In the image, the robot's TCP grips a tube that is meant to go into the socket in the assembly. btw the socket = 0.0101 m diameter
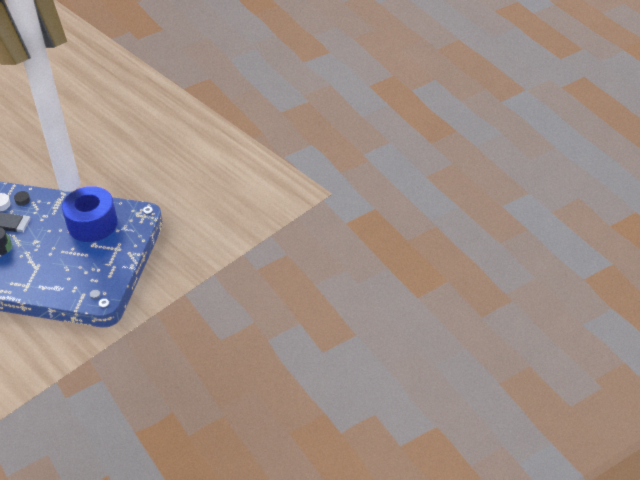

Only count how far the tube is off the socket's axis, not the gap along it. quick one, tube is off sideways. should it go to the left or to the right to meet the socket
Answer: to the right
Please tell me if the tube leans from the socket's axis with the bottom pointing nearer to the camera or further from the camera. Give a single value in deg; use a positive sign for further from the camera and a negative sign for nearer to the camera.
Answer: 0
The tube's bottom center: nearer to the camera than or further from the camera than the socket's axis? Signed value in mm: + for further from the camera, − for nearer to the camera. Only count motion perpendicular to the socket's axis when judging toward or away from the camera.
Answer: 9.0
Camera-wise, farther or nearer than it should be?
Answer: Farther
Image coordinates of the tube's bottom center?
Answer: (69, 184)
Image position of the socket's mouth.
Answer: (87, 203)
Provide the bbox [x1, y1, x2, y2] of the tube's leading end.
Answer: [58, 176, 80, 191]
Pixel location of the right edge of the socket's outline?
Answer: (99, 200)
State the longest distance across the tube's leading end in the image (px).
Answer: 22
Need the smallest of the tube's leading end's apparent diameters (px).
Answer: 14
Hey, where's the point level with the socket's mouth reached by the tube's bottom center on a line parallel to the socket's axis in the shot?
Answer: (71, 191)
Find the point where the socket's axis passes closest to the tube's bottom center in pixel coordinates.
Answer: (85, 195)
